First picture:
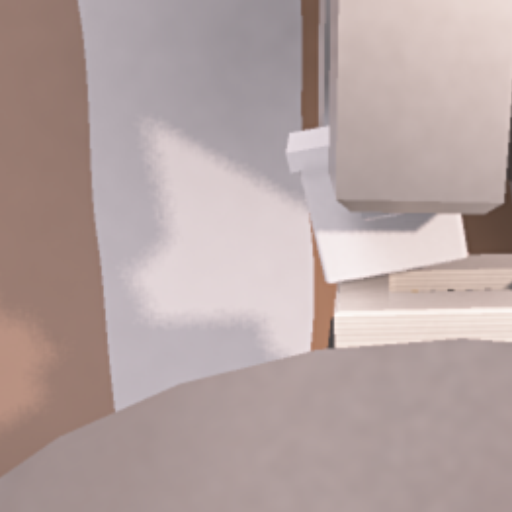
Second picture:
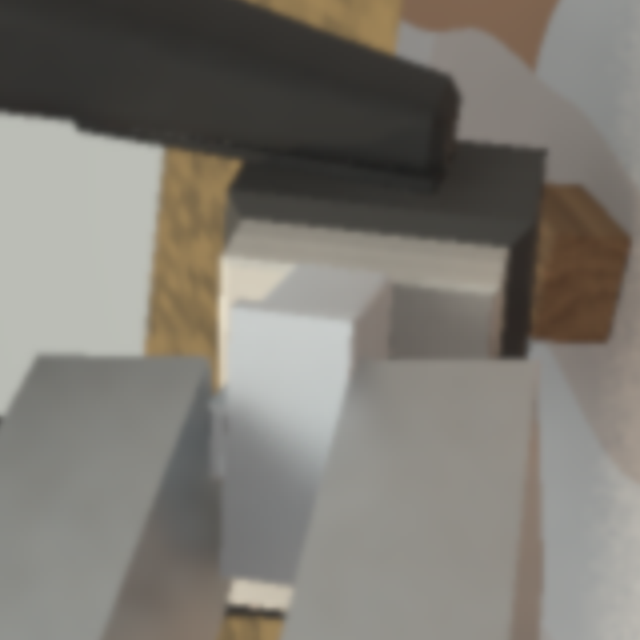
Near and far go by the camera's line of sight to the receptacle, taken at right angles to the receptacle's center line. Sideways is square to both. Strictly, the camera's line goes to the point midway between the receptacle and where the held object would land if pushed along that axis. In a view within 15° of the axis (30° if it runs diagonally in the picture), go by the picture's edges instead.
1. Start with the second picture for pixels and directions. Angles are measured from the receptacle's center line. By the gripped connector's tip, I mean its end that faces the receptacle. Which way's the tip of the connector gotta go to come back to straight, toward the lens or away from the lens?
Toward

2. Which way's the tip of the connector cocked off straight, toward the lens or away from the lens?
Away

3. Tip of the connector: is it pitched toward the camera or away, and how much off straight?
Away, 8°

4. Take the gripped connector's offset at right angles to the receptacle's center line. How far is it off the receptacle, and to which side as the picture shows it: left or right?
2 mm to the left

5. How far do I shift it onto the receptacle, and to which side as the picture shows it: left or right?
2 mm to the right

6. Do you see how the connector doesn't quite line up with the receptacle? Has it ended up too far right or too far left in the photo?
It's ended up too far left.

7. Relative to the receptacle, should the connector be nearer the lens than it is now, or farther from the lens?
Farther

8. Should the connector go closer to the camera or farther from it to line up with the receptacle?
Farther

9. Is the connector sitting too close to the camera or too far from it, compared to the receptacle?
Too close

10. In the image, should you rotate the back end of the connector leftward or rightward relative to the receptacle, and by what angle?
Rightward, 6°

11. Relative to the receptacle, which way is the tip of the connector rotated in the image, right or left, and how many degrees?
Right, 6 degrees

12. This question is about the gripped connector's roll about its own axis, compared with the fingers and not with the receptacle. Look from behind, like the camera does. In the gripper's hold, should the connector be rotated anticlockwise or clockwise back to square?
It should be rotated anticlockwise by 6 degrees.

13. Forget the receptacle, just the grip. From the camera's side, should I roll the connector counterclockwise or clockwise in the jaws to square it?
counterclockwise
